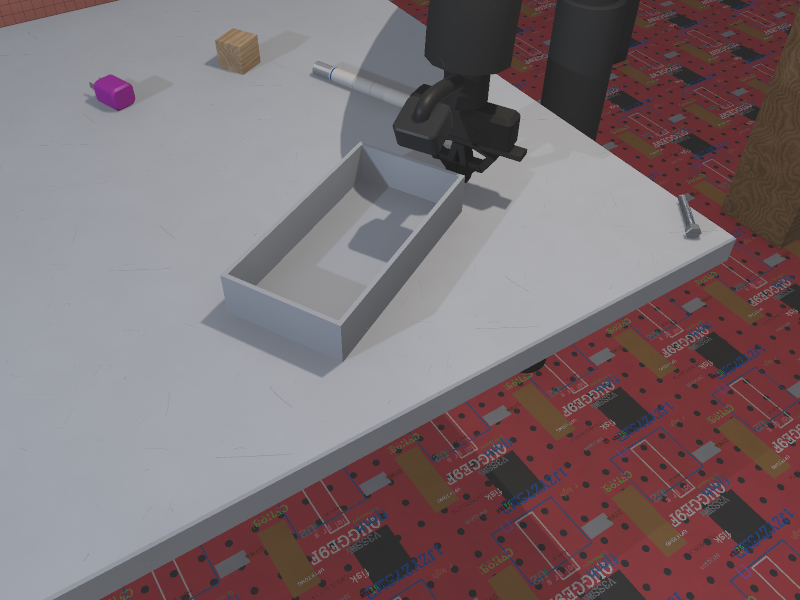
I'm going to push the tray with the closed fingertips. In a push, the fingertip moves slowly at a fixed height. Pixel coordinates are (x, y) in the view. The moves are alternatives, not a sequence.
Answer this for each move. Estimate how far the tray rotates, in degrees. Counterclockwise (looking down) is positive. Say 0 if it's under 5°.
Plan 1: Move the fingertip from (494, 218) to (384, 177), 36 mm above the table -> 30
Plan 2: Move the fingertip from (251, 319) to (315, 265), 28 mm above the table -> 0
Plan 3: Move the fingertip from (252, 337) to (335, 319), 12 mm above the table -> 11
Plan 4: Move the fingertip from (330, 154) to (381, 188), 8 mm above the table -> -24
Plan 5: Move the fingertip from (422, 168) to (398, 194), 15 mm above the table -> 0
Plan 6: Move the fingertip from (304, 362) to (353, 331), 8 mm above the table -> 7
